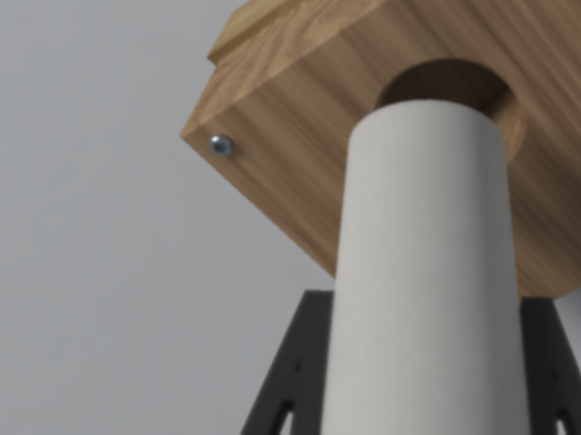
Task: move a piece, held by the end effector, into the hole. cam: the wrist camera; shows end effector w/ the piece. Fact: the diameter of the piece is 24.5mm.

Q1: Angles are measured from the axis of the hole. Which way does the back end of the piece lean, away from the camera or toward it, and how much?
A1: Away from the camera, 17 degrees.
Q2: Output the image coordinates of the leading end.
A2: [426, 148]
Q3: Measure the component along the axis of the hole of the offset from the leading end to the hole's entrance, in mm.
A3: 10.7
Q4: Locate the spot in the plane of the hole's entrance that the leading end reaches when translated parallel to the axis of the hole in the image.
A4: [428, 109]
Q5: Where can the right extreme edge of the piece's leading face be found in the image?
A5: [503, 148]
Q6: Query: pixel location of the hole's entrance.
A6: [449, 124]
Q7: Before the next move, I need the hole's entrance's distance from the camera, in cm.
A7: 12.8 cm
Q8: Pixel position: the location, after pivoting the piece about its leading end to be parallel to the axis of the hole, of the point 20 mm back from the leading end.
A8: [422, 243]
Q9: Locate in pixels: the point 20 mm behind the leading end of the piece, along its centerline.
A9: [426, 270]
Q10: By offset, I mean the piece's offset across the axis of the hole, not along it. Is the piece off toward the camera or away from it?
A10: toward
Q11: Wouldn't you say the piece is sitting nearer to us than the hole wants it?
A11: Yes
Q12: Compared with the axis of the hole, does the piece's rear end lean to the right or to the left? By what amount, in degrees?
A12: 1° right
